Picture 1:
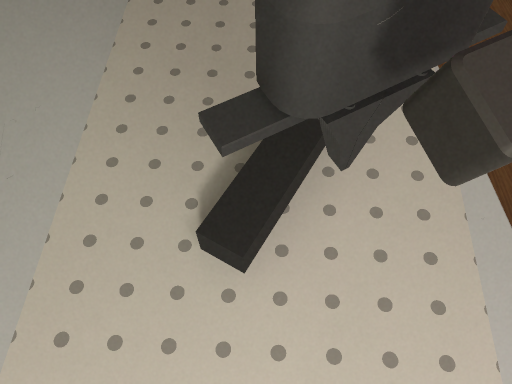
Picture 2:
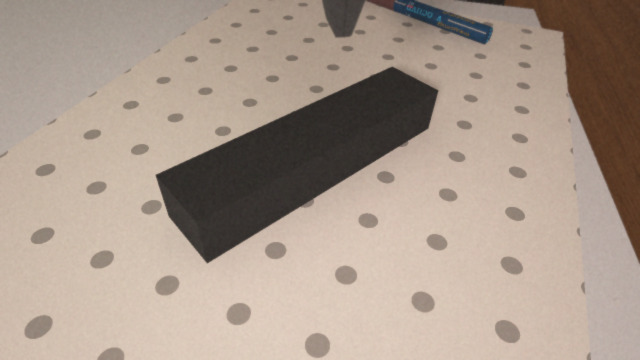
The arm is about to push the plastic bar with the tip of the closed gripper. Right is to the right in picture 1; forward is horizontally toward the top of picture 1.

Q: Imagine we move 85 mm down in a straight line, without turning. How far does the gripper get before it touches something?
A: All the way
